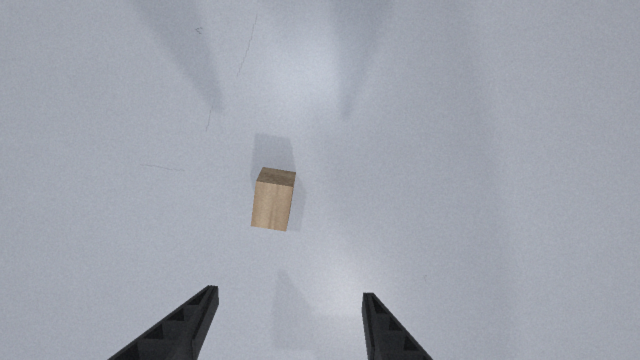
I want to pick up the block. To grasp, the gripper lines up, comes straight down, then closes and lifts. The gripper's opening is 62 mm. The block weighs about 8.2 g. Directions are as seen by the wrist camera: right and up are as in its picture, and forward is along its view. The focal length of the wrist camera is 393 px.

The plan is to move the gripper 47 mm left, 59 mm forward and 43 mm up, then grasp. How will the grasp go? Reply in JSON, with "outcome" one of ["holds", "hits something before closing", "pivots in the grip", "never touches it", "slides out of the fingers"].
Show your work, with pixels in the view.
Open fingertips: (164, 192) and (270, 197)
Their height above the table: 11 mm
Way in: a finger hits the block at (269, 198).
Answer: {"outcome": "hits something before closing"}
